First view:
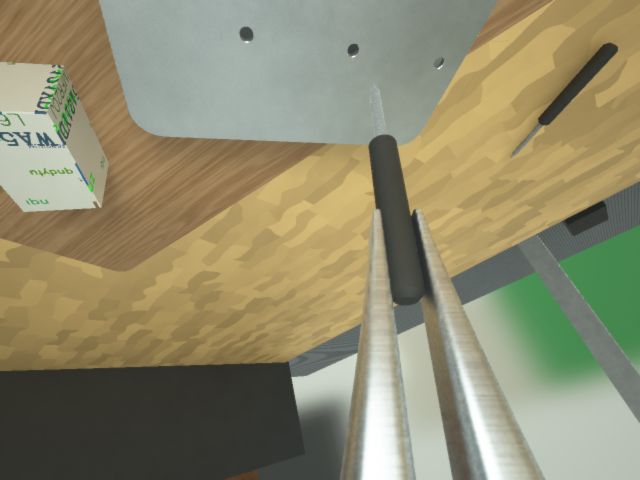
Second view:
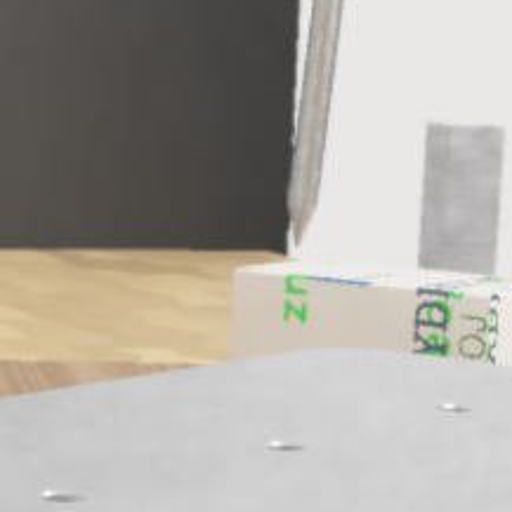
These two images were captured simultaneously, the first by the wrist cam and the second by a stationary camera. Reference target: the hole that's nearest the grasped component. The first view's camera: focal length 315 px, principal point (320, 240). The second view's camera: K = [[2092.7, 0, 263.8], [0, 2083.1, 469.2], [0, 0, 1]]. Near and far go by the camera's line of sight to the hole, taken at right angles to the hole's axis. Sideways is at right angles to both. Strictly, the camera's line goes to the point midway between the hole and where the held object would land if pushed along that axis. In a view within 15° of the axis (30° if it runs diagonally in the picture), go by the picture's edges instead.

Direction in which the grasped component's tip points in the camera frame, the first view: [0.00, -0.84, 0.54]
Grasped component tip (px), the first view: (372, 83)
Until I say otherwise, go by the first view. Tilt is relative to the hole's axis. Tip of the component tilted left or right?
Right
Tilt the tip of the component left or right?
Left
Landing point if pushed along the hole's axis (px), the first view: (353, 50)
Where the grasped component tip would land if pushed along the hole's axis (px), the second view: (286, 446)
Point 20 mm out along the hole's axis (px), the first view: (366, 72)
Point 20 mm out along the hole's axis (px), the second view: (292, 311)
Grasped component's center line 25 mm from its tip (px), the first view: (378, 120)
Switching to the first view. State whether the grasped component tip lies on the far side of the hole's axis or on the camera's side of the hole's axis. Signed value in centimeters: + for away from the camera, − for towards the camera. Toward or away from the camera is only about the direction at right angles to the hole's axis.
-0.01
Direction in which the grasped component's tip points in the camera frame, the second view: [-0.13, 0.99, -0.03]
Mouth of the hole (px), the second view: (286, 446)
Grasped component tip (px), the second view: (296, 247)
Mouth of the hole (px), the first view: (353, 50)
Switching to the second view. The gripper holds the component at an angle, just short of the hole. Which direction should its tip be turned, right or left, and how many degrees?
Right, 4 degrees
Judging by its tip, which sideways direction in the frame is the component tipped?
Left
